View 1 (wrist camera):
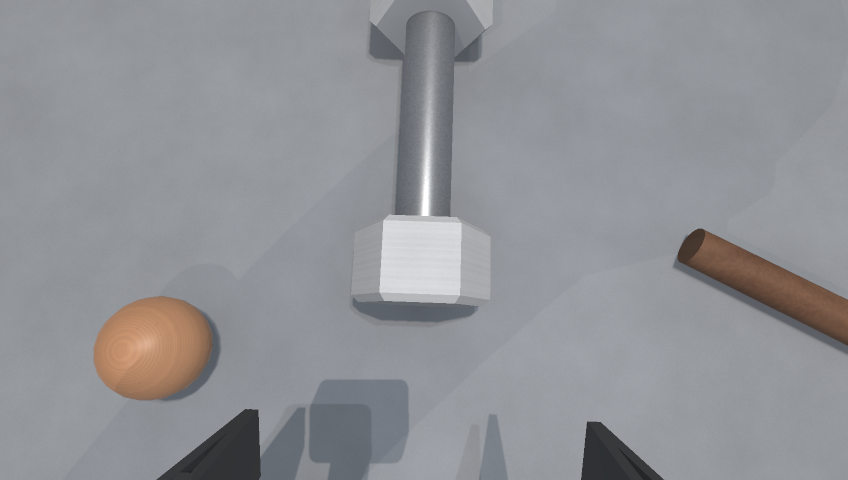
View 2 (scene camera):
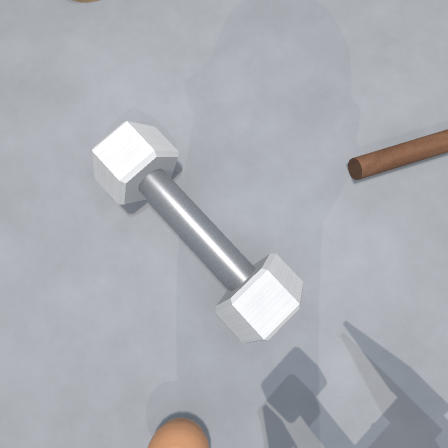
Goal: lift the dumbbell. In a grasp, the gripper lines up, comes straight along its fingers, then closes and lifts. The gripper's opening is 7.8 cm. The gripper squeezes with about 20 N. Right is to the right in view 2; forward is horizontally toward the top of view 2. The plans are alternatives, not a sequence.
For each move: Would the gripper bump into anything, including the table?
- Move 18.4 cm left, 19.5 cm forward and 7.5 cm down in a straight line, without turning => No
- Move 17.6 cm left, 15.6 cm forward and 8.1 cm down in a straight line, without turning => Yes
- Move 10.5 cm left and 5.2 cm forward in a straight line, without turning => No
